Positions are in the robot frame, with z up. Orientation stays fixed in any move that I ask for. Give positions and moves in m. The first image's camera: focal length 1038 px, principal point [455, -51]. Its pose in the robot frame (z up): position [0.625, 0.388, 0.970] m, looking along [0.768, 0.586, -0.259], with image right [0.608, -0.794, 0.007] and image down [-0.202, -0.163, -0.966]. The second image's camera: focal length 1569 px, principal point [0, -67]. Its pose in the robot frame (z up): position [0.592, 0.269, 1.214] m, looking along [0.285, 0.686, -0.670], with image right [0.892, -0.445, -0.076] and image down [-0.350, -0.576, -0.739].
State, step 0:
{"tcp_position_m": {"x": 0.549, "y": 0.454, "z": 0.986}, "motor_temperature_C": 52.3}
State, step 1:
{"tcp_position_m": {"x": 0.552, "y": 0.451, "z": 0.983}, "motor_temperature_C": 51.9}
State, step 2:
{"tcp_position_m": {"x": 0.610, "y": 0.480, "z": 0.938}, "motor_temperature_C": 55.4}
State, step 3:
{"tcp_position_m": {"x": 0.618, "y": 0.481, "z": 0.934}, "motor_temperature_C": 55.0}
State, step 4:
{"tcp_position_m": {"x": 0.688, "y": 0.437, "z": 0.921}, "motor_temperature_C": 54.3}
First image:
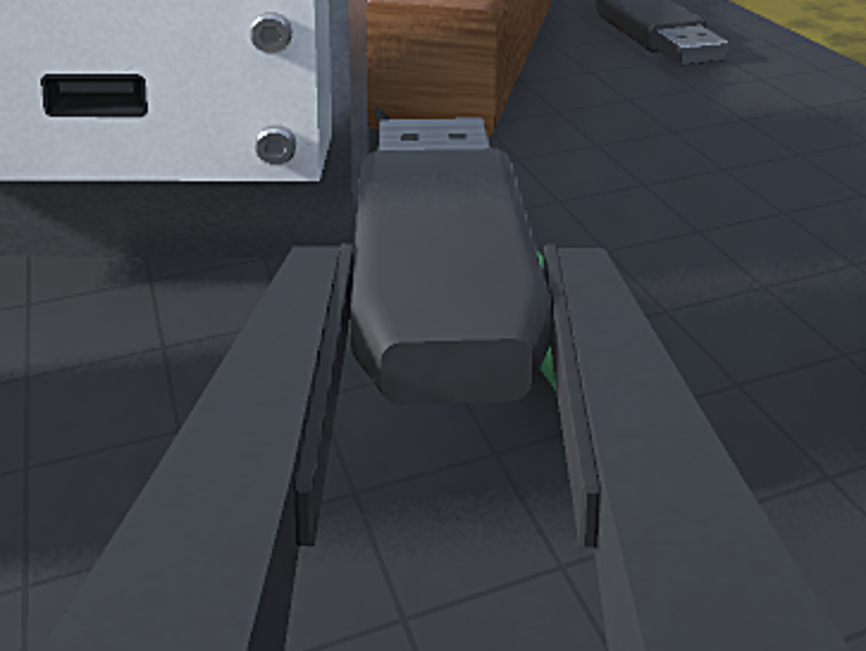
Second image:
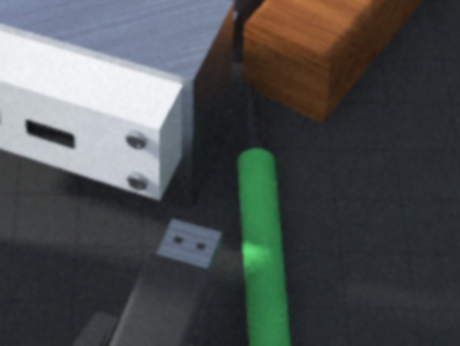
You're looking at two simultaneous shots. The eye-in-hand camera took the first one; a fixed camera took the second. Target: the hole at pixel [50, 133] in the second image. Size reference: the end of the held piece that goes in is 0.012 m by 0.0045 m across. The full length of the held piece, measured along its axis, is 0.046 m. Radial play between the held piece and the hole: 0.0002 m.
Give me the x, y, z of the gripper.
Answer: {"x": 0.688, "y": 0.437, "z": 0.921}
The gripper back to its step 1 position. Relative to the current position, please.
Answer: {"x": -0.136, "y": 0.014, "z": 0.062}
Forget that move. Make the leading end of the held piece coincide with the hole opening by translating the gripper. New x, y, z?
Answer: {"x": 0.673, "y": 0.481, "z": 0.919}
